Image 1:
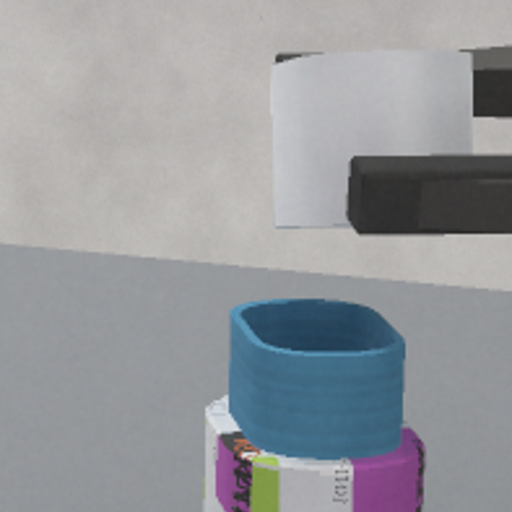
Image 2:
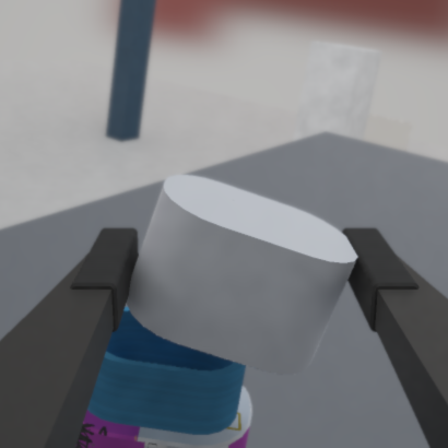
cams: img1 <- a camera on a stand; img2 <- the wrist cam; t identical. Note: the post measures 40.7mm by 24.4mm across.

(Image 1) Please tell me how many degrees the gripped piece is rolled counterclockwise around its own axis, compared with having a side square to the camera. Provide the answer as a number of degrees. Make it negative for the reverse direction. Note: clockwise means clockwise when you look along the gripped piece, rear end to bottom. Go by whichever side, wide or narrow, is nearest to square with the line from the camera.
14

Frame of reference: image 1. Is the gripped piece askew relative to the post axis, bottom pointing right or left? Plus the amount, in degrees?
right, 3°

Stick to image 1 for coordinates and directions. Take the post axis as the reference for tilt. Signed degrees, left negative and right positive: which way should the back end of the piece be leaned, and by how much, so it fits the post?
+3°

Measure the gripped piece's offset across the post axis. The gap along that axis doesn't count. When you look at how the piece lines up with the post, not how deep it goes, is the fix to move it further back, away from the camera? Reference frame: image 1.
No

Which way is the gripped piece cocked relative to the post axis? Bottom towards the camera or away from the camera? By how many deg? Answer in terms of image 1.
towards, 11°

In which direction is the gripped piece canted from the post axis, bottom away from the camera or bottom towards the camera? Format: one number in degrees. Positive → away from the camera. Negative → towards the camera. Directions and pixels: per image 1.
-11

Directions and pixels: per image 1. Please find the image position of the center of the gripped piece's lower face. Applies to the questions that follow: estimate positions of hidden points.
(372, 226)

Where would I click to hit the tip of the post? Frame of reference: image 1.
(315, 326)

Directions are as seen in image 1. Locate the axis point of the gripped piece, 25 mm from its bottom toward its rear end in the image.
(369, 71)

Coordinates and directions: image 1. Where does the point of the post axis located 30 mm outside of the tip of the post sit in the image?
(321, 139)

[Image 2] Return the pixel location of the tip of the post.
(168, 338)

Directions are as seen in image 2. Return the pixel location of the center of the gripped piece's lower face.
(219, 320)

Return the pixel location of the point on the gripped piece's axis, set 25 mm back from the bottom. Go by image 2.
(257, 222)

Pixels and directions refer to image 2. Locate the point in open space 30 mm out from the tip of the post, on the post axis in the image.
(185, 228)

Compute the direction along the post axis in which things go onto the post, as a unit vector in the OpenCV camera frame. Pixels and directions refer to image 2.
[-0.15, 0.97, 0.21]

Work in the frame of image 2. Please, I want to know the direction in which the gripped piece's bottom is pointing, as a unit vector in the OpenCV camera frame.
[-0.34, 0.92, 0.20]

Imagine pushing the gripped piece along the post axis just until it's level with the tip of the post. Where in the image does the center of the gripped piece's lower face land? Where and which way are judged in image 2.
(210, 373)

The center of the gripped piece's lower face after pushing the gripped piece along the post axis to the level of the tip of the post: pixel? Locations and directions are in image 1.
(369, 309)
